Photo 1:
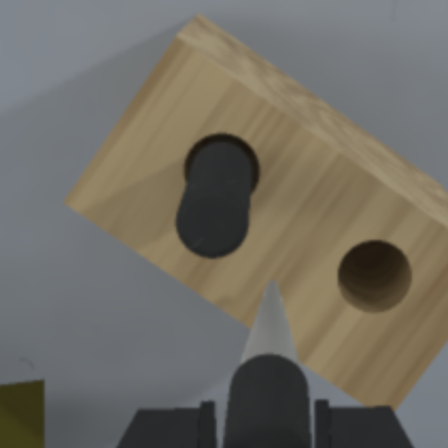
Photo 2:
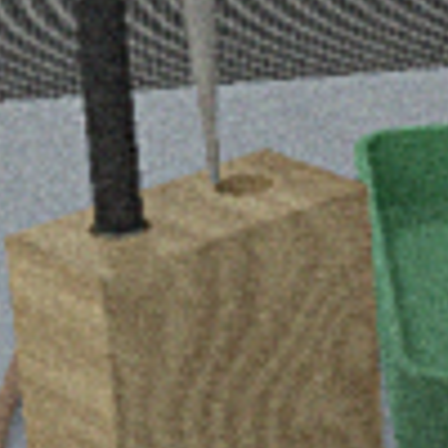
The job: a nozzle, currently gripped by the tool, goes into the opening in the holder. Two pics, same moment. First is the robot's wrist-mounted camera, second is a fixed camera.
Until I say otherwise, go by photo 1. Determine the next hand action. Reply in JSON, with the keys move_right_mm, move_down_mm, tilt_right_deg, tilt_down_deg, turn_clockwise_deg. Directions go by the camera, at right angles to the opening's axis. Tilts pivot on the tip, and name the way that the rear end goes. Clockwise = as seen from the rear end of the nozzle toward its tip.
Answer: {"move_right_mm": 14.8, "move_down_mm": 0.3, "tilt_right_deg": 1, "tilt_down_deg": 0, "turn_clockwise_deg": 0}
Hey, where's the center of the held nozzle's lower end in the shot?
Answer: [272, 285]
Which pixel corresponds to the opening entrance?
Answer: [374, 276]
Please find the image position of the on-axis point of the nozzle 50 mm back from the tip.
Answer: [269, 390]
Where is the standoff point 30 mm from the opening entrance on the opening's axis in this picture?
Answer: [392, 329]
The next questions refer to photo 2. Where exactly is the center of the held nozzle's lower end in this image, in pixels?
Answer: [214, 181]
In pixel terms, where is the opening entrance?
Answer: [243, 184]
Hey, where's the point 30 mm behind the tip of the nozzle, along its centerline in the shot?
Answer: [200, 13]
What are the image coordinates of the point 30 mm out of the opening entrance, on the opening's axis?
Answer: [231, 21]
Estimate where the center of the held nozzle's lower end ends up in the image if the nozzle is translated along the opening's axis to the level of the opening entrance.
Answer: [217, 215]
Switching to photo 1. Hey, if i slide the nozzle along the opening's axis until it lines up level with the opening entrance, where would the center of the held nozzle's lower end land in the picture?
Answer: [272, 275]
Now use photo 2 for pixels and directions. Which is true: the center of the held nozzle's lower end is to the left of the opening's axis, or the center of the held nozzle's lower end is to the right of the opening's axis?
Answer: left
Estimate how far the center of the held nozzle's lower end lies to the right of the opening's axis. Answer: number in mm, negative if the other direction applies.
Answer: -4.9
